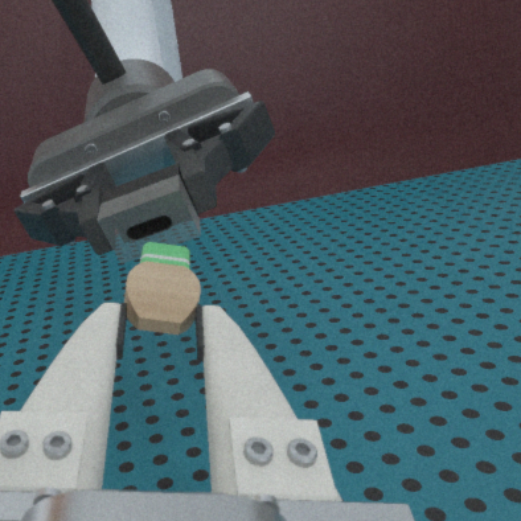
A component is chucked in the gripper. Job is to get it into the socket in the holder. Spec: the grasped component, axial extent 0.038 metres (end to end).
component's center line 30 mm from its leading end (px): (160, 308)
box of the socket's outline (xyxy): [127, 216, 171, 239]
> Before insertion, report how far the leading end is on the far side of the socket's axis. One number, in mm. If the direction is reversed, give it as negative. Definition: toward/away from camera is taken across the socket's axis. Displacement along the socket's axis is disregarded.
-2.9
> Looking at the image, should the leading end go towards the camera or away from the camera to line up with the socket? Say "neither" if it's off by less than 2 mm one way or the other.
away
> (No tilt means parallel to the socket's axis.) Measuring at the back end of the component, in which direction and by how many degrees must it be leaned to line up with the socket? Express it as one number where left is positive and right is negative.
-3°
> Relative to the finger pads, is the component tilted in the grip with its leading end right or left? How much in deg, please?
right, 3 degrees
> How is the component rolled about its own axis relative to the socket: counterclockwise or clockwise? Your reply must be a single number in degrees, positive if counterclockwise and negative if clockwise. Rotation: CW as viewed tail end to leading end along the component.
-30
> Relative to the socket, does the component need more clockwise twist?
No.
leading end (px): (166, 249)
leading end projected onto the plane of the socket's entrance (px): (166, 221)
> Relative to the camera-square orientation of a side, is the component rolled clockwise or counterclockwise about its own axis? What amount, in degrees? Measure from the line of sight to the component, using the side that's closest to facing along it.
clockwise, 2 degrees
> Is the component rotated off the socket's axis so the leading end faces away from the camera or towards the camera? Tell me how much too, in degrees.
away, 1 degree
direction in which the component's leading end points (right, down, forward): [0.07, -0.45, 0.89]
